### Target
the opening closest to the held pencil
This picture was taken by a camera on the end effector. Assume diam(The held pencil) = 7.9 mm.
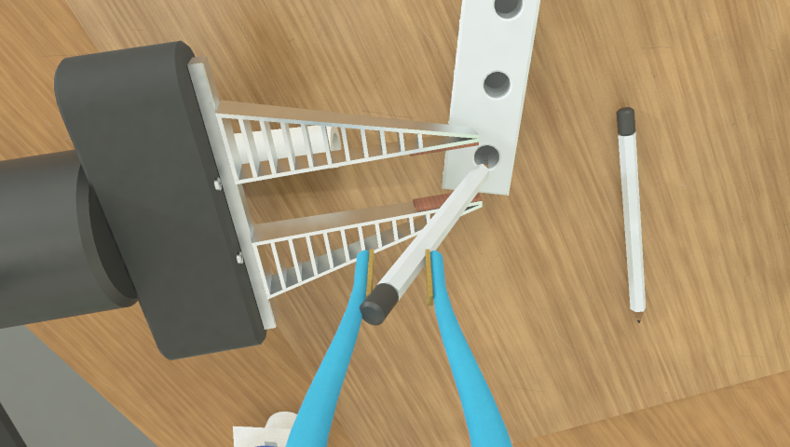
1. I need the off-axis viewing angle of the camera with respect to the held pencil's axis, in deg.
26

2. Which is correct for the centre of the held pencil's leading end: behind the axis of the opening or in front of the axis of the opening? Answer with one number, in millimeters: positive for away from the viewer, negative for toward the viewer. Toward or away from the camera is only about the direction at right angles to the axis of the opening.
0.0

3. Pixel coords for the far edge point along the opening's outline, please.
(487, 169)

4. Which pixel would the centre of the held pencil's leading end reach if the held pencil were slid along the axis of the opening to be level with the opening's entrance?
(486, 158)

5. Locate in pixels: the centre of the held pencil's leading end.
(487, 164)

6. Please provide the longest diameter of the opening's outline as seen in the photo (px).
26

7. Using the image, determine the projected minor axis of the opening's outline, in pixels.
24

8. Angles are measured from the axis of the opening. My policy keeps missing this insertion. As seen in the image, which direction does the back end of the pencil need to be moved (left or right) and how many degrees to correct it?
Right, 17 degrees

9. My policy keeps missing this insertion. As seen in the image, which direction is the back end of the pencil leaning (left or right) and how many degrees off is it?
Left, 17 degrees

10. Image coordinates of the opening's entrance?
(486, 158)

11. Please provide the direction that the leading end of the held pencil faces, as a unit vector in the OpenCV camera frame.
[0.40, -0.42, 0.81]

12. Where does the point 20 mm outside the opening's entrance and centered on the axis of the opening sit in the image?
(488, 173)

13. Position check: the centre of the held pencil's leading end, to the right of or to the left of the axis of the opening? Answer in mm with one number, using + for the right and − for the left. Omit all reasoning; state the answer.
0.0

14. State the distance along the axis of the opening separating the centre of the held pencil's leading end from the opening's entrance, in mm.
8.6

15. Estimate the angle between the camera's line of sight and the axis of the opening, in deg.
19

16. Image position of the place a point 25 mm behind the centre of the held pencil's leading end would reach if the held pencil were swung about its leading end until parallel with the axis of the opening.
(489, 185)

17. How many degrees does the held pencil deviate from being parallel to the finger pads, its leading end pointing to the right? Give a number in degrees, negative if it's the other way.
23

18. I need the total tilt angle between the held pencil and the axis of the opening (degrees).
17
